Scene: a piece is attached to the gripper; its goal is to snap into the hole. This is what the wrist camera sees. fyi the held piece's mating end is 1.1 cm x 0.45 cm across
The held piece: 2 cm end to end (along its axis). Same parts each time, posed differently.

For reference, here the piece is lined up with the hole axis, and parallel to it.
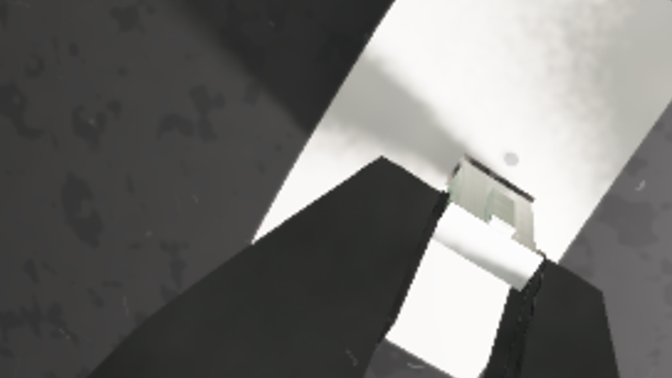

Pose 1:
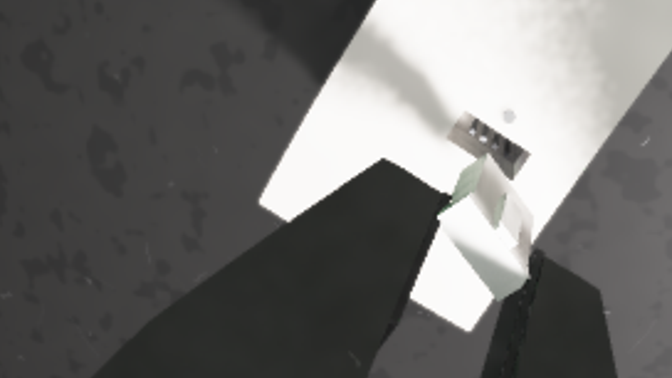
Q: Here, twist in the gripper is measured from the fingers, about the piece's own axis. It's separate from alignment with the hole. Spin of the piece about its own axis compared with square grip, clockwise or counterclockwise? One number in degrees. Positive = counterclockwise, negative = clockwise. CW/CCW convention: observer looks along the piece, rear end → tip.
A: -22
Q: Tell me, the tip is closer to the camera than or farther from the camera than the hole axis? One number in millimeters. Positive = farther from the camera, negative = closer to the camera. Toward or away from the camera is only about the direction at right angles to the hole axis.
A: 3.2
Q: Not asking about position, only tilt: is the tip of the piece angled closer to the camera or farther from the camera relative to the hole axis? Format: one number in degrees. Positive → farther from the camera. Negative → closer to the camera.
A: 1
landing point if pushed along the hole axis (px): (501, 169)

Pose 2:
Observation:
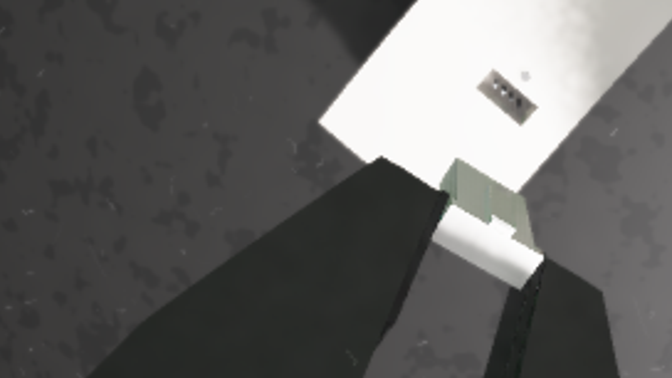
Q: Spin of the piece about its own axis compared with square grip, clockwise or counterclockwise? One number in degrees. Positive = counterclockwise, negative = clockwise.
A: 0
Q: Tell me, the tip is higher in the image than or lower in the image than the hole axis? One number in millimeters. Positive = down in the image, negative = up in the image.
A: 2.2
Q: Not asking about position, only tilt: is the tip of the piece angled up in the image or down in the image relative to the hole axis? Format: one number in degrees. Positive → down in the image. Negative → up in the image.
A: -3
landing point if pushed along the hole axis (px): (491, 109)

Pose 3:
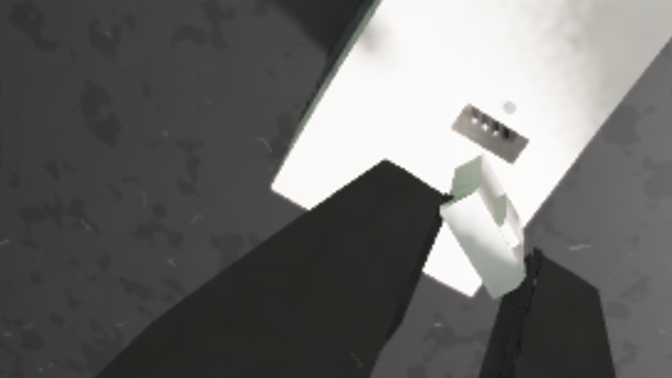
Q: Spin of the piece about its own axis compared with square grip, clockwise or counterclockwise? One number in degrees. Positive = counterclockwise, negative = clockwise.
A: -28
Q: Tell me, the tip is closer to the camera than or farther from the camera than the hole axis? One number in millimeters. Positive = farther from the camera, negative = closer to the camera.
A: 0.3
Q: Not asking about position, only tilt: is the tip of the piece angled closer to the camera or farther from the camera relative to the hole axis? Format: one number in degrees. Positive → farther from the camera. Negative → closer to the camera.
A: 12
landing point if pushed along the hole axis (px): (489, 136)

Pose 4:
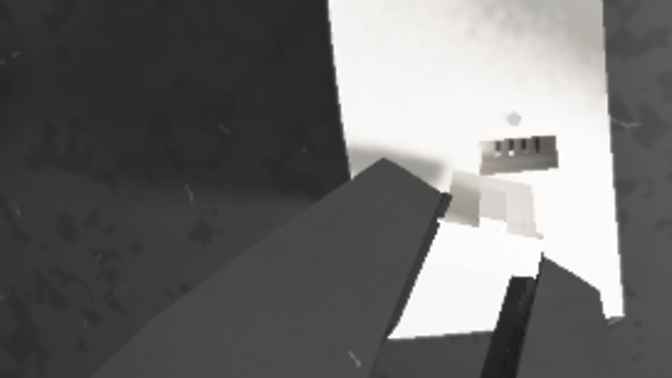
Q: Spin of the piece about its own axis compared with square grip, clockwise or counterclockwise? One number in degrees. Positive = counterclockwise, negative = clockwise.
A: 22
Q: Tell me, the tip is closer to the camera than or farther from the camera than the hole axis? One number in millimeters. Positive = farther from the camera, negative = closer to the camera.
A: 2.6
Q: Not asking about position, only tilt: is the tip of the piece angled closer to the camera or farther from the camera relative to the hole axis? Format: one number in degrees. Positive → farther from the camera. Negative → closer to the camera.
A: 0
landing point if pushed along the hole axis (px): (490, 171)

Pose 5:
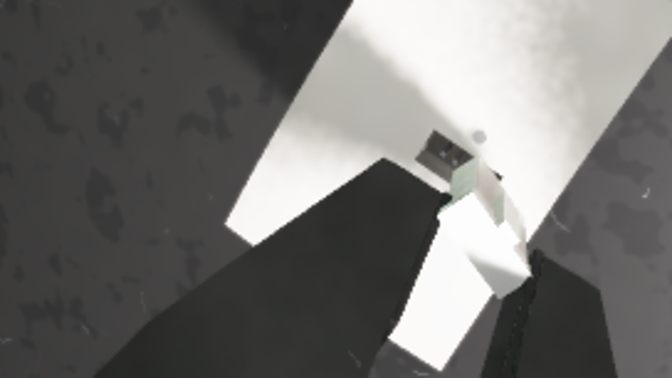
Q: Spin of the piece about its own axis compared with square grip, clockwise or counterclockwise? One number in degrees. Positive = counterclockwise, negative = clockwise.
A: -23
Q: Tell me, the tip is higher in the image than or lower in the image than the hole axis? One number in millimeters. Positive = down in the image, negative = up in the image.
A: 3.2
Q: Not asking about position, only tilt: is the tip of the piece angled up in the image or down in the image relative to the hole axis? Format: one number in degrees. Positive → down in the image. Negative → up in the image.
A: -4
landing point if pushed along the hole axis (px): (491, 190)

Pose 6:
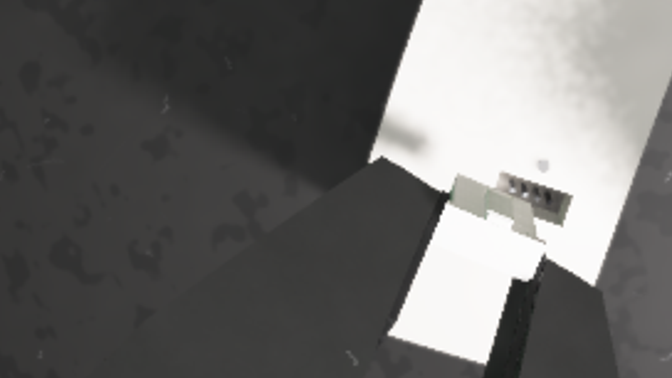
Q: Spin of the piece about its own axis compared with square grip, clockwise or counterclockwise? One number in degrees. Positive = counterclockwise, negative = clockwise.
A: 10
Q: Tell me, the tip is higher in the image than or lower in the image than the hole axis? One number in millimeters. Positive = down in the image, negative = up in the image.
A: -2.6
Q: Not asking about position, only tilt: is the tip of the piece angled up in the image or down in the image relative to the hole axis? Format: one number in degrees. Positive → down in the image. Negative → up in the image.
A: 0
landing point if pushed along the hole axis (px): (488, 184)

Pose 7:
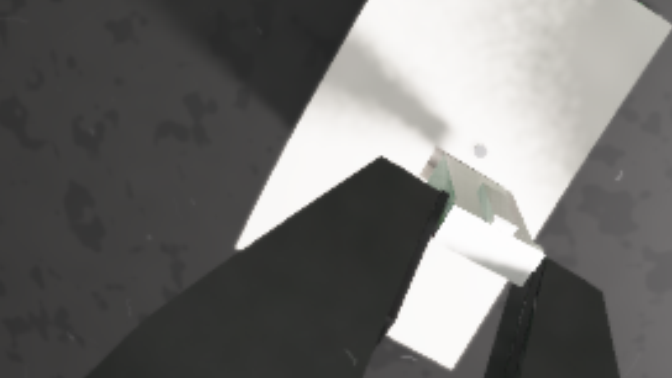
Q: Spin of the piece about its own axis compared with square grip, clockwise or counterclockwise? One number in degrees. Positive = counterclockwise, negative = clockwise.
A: 0
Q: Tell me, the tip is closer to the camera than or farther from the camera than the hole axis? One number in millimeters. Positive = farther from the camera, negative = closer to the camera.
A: -2.4
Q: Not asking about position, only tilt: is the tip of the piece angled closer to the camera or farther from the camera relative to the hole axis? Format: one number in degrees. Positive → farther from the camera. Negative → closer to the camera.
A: -2
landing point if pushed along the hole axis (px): (472, 167)
